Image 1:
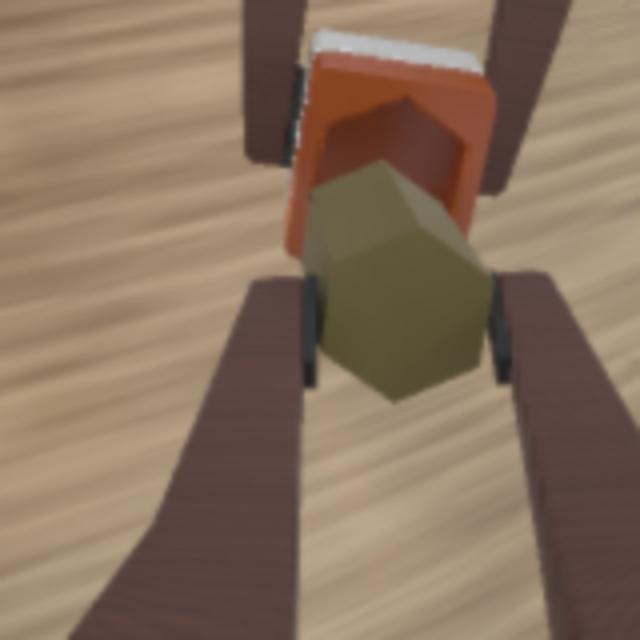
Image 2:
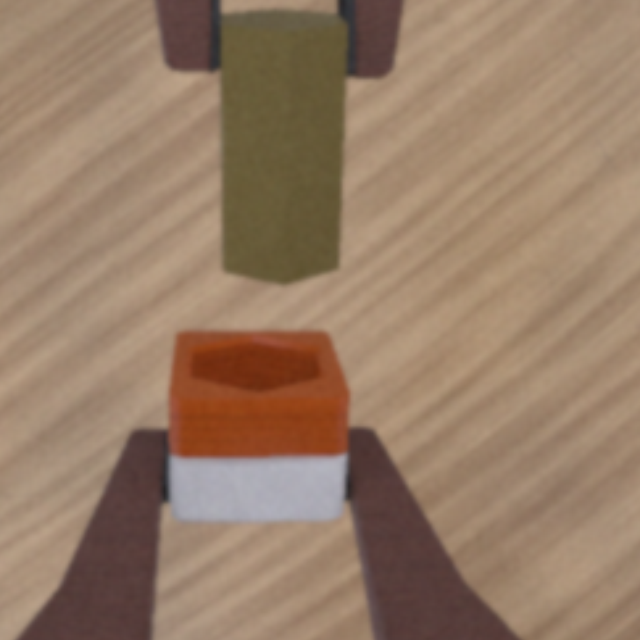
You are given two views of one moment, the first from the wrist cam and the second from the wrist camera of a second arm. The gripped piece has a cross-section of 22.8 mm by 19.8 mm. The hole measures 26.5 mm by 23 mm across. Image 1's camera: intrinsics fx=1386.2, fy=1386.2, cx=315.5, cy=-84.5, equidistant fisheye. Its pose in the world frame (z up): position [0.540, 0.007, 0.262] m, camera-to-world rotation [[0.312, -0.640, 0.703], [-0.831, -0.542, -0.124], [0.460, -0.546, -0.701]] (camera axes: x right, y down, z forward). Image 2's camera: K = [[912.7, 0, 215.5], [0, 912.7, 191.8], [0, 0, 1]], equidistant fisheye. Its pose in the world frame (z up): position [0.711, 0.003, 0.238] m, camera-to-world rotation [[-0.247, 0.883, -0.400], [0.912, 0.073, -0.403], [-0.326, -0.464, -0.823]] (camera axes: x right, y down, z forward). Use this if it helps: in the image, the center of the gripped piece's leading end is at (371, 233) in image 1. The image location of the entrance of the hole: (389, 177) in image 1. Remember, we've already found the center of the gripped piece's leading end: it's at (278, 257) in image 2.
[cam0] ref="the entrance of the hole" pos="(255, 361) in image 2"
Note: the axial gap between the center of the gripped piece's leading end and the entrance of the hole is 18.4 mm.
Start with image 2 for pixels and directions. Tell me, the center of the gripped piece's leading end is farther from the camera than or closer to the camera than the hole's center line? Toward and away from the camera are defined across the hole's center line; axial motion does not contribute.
farther
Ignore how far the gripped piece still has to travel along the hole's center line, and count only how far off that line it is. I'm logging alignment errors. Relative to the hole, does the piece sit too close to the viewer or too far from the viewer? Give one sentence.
It sits too far from the viewer.
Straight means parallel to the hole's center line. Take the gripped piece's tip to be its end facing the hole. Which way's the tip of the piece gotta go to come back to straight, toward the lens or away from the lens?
Toward
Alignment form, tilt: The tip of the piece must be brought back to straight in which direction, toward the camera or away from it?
The tip must be brought back 10° toward the camera.
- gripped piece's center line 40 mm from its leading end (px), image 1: (405, 312)
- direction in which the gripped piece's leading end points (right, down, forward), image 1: [-0.07, -0.02, 1.00]
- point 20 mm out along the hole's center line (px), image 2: (257, 252)
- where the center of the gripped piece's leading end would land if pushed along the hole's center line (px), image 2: (276, 355)
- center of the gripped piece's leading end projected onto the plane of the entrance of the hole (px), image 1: (363, 188)
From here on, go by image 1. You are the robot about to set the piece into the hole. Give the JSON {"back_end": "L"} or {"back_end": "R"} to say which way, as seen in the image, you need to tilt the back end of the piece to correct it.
{"back_end": "L"}
